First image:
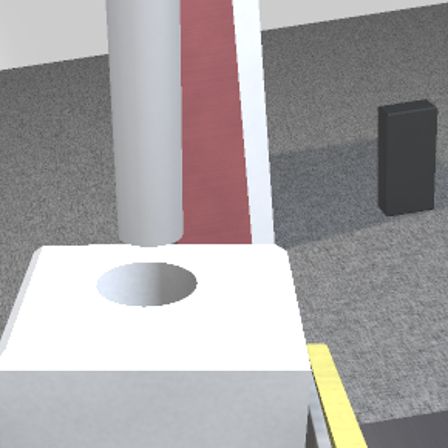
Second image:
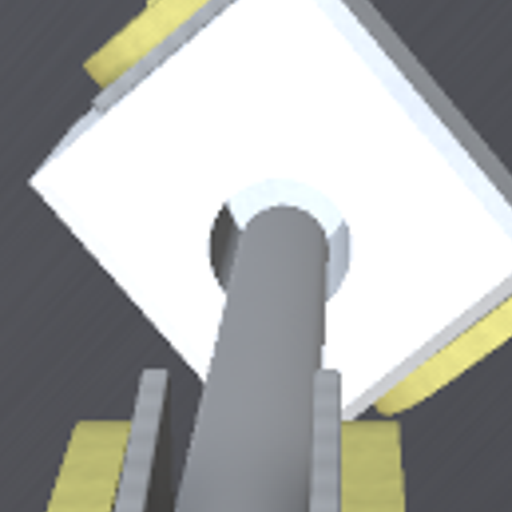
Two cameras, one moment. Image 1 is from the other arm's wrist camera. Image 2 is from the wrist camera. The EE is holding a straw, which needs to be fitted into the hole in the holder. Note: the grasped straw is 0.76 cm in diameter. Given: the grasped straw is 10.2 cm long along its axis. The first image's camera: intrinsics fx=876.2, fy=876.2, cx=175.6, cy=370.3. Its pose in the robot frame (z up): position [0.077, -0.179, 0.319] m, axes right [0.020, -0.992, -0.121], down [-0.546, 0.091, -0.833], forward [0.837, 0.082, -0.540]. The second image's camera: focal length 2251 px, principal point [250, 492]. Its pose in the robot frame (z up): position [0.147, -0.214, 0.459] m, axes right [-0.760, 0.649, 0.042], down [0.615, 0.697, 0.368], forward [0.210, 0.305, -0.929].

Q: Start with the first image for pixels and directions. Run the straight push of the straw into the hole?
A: Yes. It's lined up and straight, so slide it straight in.
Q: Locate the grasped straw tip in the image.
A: [150, 234]
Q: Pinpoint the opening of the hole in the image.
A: [146, 283]
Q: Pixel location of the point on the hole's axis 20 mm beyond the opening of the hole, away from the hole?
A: [141, 120]
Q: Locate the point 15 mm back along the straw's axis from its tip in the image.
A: [146, 105]
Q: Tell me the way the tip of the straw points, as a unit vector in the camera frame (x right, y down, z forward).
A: [0.02, 0.85, 0.53]
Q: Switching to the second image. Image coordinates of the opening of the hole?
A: [280, 249]
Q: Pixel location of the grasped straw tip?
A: [283, 249]
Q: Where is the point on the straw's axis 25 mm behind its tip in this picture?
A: [273, 319]
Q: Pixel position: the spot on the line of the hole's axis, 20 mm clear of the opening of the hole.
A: [272, 300]
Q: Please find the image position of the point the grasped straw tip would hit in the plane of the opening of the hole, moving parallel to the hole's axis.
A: [285, 233]
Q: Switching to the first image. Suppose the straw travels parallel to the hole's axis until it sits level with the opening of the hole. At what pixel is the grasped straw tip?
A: [152, 287]
